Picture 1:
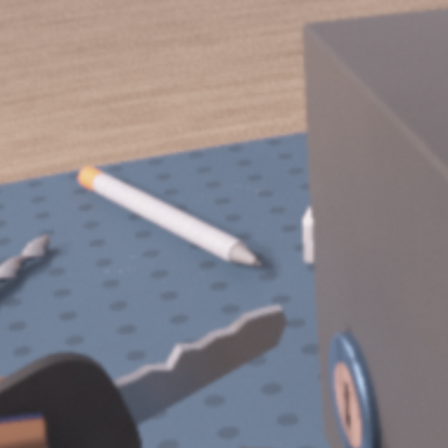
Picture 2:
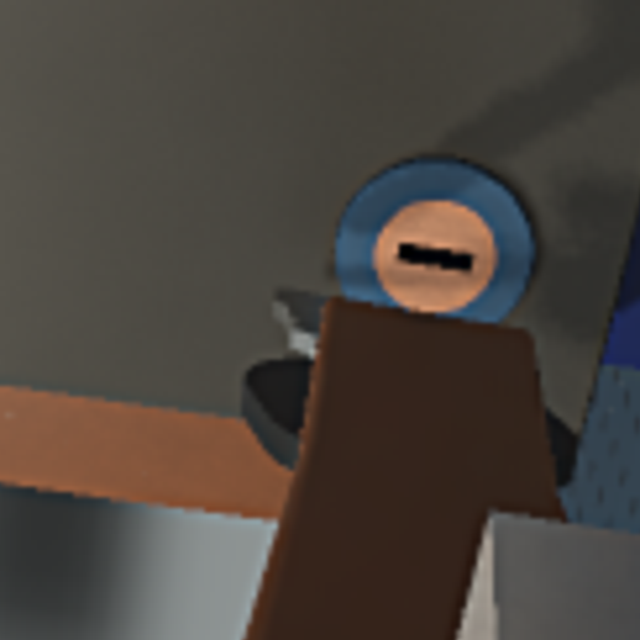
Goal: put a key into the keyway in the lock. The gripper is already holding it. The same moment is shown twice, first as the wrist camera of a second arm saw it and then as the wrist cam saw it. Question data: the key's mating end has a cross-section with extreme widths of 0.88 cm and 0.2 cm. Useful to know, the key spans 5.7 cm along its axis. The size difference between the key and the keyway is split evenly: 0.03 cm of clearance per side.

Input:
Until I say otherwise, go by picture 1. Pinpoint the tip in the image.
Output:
(282, 313)
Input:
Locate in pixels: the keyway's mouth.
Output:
(348, 405)
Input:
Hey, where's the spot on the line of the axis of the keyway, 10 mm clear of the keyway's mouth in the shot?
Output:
(290, 416)
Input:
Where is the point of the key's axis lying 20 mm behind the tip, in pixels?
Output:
(175, 373)
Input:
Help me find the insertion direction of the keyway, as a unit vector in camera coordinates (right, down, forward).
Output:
[0.93, -0.19, 0.31]
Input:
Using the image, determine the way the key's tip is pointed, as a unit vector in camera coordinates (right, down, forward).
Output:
[0.82, -0.49, 0.30]
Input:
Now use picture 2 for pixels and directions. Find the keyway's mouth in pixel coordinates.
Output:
(435, 257)
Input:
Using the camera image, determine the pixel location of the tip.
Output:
(286, 297)
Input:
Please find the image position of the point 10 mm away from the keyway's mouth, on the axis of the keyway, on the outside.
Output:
(440, 290)
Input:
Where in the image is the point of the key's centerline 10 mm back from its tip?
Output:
(309, 320)
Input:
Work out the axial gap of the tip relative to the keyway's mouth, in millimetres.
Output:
9
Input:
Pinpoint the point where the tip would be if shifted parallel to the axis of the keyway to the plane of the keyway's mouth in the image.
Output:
(289, 266)
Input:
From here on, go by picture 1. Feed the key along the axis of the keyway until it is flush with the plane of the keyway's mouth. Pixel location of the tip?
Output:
(336, 303)
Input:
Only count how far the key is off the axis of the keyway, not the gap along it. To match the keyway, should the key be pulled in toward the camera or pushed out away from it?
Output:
Pushed out
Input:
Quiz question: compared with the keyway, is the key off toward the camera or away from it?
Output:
Toward it
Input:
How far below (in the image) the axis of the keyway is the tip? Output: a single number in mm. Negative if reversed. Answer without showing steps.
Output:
-17
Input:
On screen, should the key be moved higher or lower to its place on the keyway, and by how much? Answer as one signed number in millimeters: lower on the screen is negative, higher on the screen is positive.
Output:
-17 mm
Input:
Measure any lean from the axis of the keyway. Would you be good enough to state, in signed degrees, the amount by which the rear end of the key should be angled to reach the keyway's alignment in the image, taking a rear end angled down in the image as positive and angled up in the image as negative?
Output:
-18°
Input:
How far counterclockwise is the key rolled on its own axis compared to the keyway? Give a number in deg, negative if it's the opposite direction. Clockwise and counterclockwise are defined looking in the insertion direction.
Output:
0
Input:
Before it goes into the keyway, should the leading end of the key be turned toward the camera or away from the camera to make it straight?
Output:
toward
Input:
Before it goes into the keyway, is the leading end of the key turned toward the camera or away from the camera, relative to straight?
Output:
away
